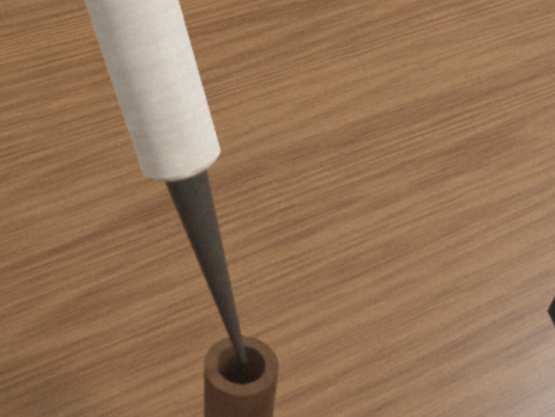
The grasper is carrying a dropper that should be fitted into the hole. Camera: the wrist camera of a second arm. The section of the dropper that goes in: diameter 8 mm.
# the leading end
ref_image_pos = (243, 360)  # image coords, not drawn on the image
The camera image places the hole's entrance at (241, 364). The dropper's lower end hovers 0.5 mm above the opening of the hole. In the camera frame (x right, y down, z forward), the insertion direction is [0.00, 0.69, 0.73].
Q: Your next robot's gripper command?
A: Tilt the dropper's rear end 17° right and 16° towards the camera, pivoting on its leading end. Then slide it straight in.
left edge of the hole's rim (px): (216, 362)
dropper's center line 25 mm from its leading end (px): (209, 251)
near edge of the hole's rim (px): (240, 384)
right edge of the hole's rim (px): (265, 366)
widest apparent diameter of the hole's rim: 49 px
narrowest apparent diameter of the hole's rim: 39 px
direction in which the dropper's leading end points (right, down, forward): [0.27, 0.84, 0.46]
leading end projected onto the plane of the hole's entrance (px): (243, 362)
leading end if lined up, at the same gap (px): (241, 362)
